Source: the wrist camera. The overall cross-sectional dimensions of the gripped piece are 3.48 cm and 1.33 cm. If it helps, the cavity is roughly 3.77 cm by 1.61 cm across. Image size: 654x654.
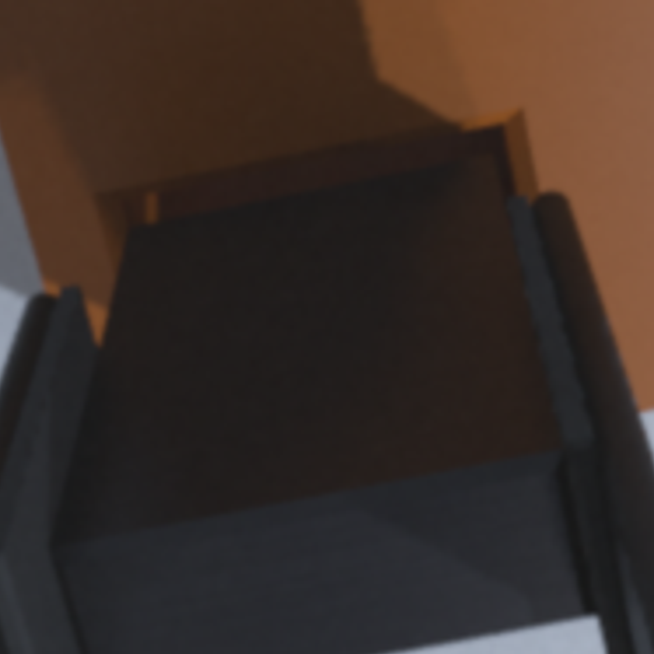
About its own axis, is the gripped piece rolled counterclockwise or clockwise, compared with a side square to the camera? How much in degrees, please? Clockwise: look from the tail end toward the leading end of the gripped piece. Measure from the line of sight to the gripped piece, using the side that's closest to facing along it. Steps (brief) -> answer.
Across its leading end, its midline runs from [156, 282] to [494, 215]
Square to the camera, that would run from [151, 249] to [497, 248]
So it's rolled about 12° counterclockwise
=> 12 deg counterclockwise
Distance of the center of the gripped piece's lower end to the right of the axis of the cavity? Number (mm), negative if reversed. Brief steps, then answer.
Leading end at [324, 249], cavity at [328, 245]
Gap along the axis ≈ 1.4 mm
Pushed straight in, it lands at [324, 242]
Its miss has a component of 4.1 px left
Scale that way ≈ 10.41 px/mm
Offset = 4.1 / 10.41 = 0.4 mm
=> -0.4
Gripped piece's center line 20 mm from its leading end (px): [324, 359]
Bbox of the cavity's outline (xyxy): [117, 130, 536, 356]
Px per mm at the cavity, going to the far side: 9.5
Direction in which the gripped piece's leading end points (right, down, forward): [-0.02, -0.27, 0.96]
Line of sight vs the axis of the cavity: 27 deg
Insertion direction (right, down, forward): [-0.02, -0.27, 0.96]
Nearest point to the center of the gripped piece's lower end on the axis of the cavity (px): [328, 252]
